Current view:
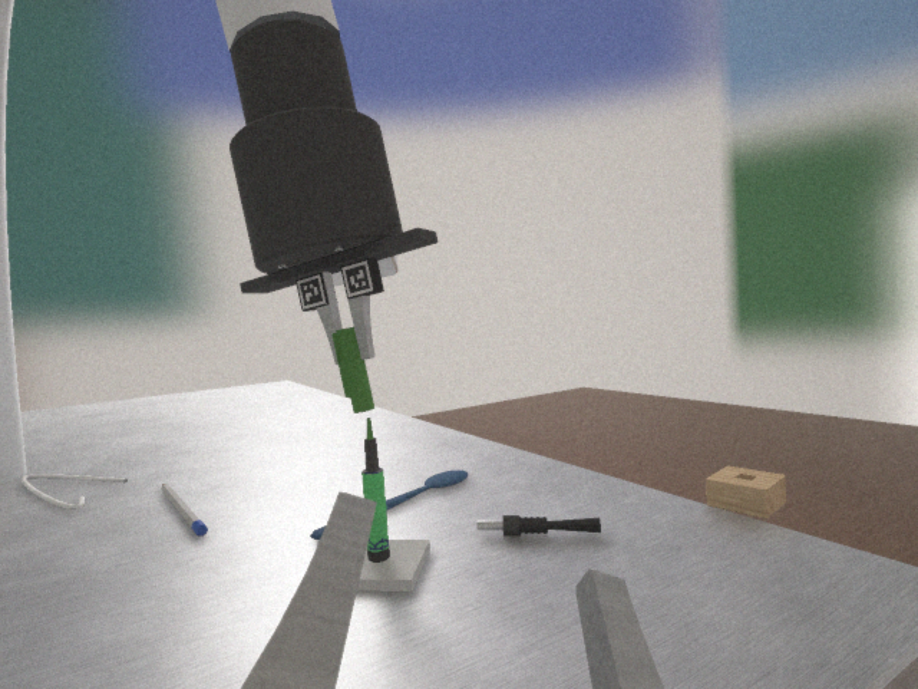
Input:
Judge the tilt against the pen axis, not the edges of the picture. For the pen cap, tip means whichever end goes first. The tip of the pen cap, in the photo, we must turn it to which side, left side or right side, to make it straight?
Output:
left

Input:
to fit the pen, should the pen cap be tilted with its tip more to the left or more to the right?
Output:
left

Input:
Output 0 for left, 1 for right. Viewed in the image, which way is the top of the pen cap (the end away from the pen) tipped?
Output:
0

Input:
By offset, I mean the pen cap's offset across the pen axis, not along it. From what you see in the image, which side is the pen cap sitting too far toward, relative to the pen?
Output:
The left

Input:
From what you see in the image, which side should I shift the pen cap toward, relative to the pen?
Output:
The right
